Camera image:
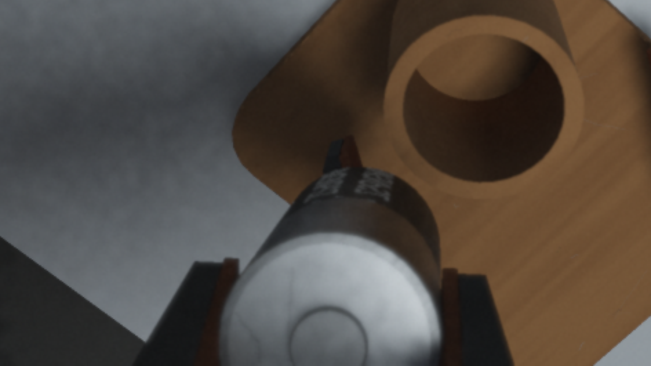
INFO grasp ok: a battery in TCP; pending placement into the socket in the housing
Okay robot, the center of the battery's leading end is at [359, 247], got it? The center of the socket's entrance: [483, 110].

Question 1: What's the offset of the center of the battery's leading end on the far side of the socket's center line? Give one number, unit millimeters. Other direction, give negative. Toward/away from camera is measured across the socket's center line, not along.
19
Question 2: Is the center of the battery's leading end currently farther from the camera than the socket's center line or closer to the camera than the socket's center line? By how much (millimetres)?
farther, 19 mm
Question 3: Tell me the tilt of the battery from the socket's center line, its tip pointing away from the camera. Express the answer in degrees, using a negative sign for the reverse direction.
19
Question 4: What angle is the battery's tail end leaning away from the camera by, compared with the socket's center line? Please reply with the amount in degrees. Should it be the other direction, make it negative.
-19
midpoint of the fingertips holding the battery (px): [339, 305]
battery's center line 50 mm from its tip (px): [329, 344]
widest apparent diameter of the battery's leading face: 161 px
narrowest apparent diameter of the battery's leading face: 159 px
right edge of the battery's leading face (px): [440, 249]
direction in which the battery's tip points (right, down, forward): [0.02, 0.01, 1.00]
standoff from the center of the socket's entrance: 11 mm
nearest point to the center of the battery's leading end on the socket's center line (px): [486, 140]
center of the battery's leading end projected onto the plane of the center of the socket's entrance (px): [364, 211]
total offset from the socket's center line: 28 mm
